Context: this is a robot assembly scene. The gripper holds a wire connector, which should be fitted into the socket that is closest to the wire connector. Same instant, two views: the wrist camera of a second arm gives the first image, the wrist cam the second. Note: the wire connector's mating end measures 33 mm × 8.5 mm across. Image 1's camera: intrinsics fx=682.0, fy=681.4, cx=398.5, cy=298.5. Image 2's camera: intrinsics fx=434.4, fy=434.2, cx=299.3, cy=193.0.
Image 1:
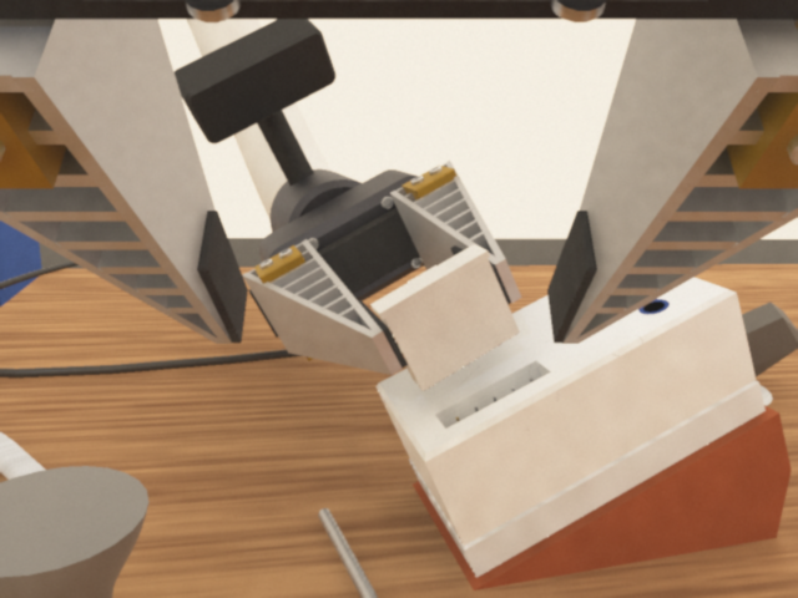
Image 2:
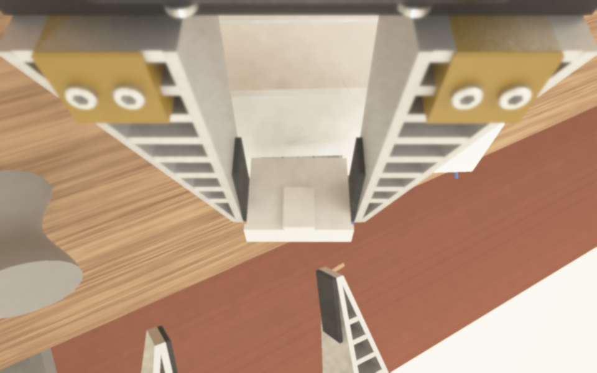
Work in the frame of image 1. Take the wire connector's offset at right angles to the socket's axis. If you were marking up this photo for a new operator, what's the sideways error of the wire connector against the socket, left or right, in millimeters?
Left, 3.0 mm
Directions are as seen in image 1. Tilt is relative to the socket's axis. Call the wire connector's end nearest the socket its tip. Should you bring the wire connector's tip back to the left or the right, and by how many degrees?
The left, 3°
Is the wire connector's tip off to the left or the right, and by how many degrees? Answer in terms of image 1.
The right, 3°
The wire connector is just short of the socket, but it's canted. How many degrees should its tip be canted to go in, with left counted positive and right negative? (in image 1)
+3°
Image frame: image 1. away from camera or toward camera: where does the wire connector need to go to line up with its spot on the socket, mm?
toward camera, 10.8 mm
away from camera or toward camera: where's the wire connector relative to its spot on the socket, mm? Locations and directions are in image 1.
away from camera, 10.8 mm
